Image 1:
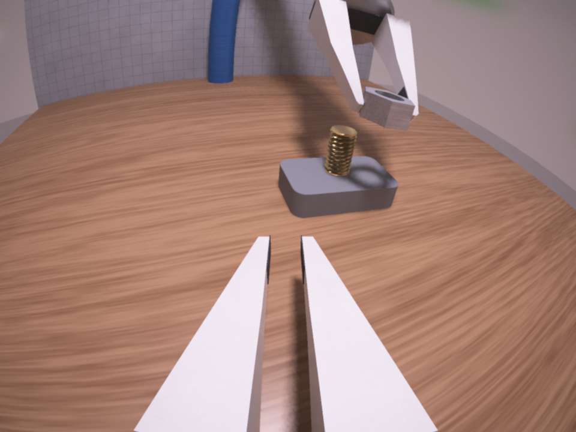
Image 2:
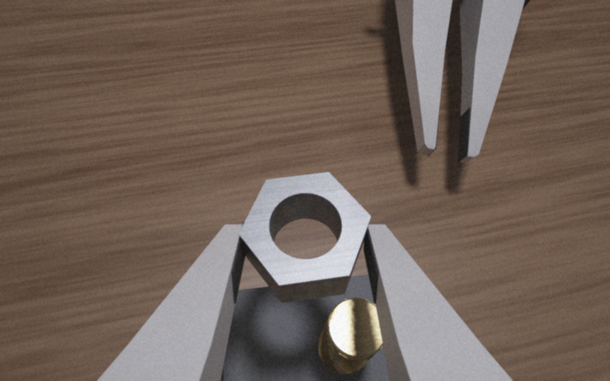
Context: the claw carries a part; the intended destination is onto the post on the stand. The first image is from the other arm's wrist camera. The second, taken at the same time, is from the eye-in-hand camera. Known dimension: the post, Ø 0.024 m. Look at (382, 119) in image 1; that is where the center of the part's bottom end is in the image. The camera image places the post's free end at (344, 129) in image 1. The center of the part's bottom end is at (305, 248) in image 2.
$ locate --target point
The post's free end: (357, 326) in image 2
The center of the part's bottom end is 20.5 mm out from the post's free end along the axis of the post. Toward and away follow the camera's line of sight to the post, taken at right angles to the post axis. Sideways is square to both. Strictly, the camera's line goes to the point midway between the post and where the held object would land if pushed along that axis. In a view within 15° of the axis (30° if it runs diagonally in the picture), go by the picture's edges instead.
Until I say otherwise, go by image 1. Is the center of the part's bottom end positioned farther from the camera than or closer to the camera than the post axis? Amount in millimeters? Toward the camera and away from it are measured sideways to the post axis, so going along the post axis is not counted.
closer, 12.2 mm
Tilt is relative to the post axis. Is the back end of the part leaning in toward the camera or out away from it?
away
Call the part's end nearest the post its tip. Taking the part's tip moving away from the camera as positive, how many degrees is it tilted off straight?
-2°
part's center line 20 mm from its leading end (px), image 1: (389, 96)
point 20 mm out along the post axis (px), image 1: (348, 108)
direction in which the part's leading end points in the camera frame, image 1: [-0.15, 0.79, 0.60]
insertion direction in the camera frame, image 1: [-0.08, 0.78, 0.62]
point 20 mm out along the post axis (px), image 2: (367, 313)
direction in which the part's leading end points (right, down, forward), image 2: [0.00, 0.49, 0.87]
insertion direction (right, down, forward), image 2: [-0.07, 0.49, 0.87]
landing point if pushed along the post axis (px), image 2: (301, 267)
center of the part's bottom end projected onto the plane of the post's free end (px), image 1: (377, 142)
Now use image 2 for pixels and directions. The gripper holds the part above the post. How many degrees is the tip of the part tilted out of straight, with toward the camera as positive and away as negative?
-2°
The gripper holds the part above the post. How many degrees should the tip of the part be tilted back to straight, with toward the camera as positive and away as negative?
+2°
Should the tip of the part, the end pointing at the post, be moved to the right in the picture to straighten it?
No
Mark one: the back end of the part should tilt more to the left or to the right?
right
